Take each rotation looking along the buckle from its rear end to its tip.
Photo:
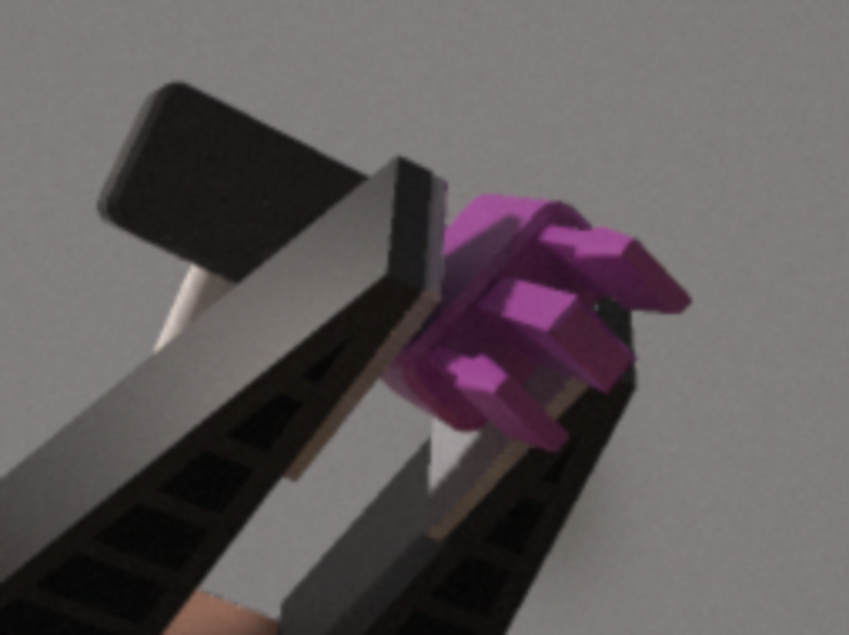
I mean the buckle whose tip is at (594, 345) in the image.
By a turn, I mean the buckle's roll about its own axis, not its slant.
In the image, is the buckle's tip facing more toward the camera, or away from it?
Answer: toward
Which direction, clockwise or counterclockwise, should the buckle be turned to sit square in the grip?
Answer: clockwise
